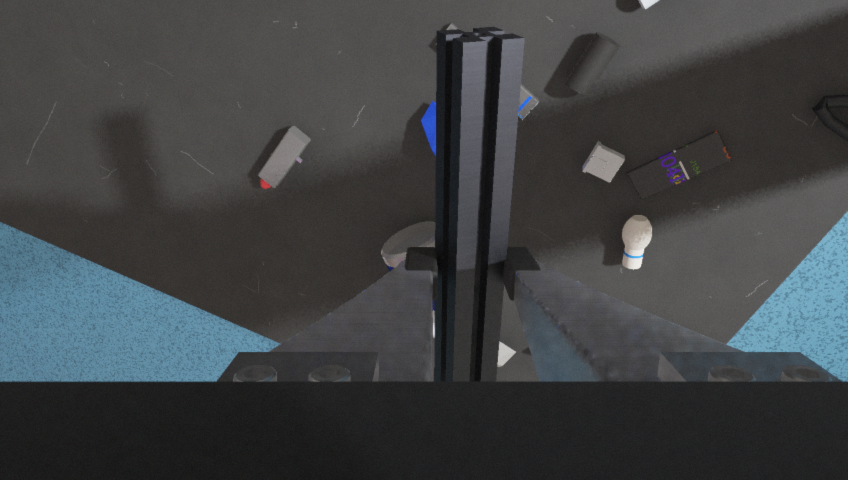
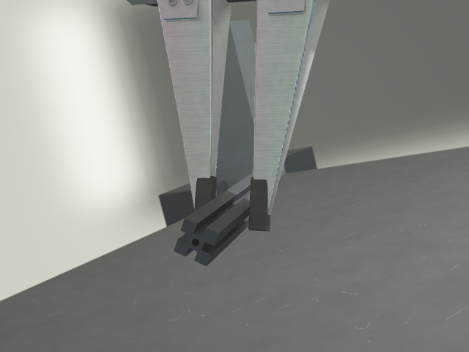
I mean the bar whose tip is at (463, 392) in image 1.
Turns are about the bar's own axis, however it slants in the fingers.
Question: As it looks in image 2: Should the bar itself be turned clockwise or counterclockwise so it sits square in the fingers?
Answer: counterclockwise
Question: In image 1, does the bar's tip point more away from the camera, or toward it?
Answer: away
